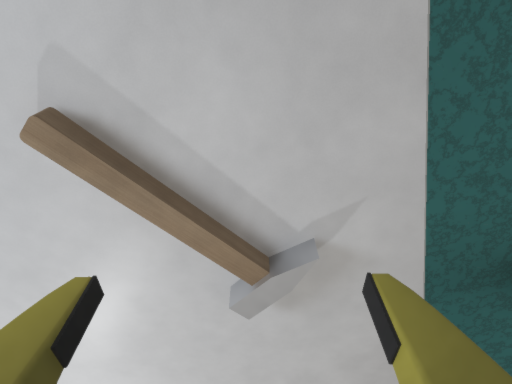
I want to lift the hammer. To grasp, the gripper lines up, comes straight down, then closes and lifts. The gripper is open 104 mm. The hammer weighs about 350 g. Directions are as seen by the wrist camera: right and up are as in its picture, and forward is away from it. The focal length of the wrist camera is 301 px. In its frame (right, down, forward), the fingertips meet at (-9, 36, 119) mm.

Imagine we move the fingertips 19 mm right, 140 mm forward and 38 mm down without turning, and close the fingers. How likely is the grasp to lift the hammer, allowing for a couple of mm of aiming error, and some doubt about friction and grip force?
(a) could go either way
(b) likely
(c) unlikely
b

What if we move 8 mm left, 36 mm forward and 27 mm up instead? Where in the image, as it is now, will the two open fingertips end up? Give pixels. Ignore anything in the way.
(122, 210) and (324, 207)

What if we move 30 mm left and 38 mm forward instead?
(79, 262) and (279, 260)

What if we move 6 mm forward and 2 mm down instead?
(107, 286) and (359, 283)

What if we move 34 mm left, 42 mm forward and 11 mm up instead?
(76, 239) and (271, 237)

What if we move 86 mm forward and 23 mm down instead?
(166, 279) and (318, 278)

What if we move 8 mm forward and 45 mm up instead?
(111, 172) and (357, 169)

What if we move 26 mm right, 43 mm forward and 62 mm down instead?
(191, 374) and (384, 372)

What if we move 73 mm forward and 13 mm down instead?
(160, 269) and (322, 267)
